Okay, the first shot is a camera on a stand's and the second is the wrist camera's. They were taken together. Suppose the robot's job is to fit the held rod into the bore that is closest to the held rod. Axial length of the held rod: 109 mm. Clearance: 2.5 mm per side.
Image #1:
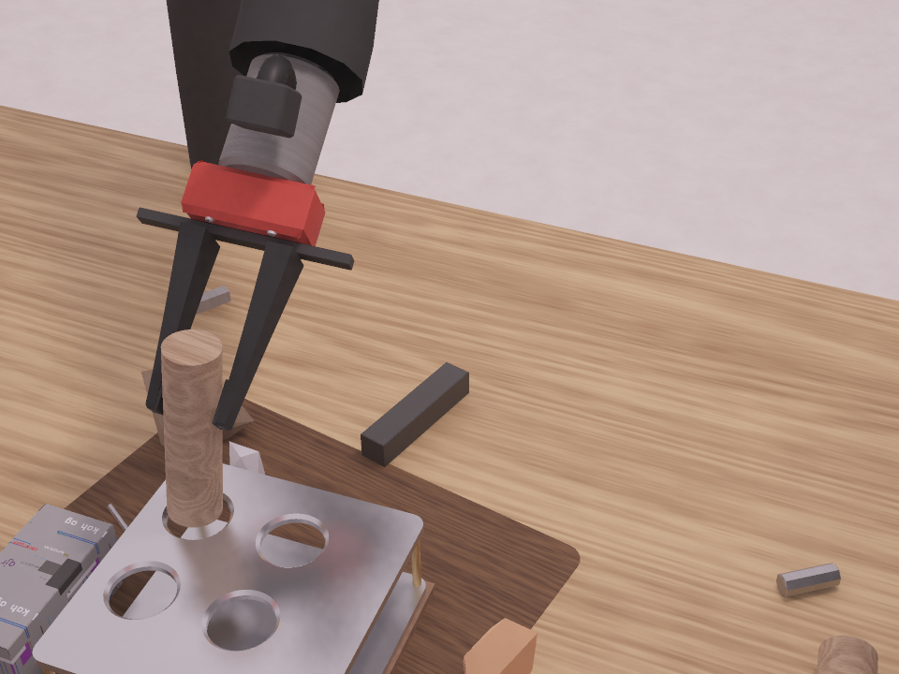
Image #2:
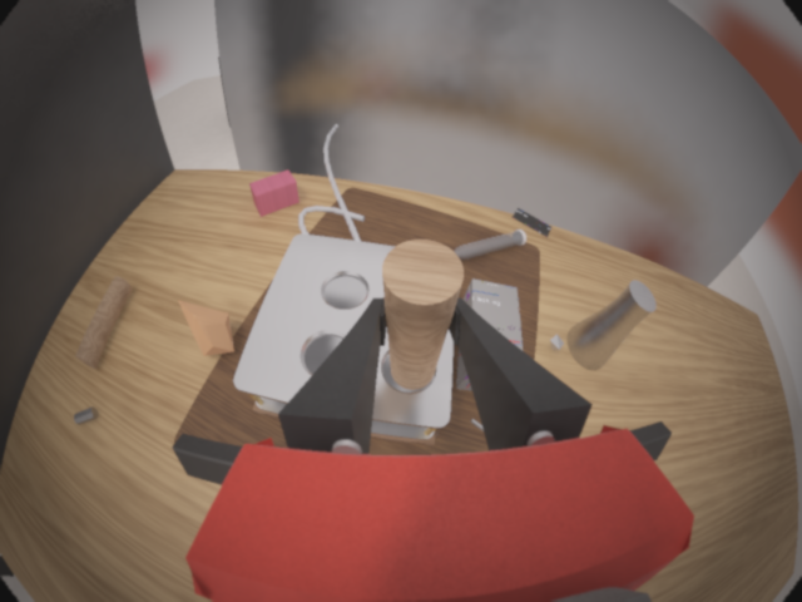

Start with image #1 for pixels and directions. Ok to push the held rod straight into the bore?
Not yet. Tilt the held rod's top 7.1° left, pivoting on its bottom. Move the held rod 0.0027 m closer to the camera. Then guide it straight in.
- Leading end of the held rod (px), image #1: (194, 508)
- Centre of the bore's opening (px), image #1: (198, 513)
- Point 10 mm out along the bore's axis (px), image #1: (195, 500)
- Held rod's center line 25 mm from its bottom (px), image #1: (194, 473)
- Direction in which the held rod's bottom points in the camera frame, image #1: [-0.10, 0.81, 0.58]
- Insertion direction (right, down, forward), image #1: [0.01, 0.79, 0.61]
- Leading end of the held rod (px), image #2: (412, 368)
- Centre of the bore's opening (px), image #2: (408, 367)
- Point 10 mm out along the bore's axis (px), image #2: (410, 361)
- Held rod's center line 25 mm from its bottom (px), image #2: (414, 355)
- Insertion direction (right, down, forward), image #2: [-0.11, 0.57, 0.81]
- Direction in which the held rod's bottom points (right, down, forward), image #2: [0.00, 0.53, 0.85]
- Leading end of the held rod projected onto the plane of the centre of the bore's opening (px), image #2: (412, 369)
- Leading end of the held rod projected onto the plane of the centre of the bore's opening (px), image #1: (195, 510)
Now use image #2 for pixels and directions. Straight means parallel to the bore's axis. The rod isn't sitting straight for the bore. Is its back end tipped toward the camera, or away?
Toward
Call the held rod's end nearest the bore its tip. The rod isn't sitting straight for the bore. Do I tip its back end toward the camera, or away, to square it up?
Away
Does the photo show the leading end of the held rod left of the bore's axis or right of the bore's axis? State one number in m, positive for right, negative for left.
0.0028
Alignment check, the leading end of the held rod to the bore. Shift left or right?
Left
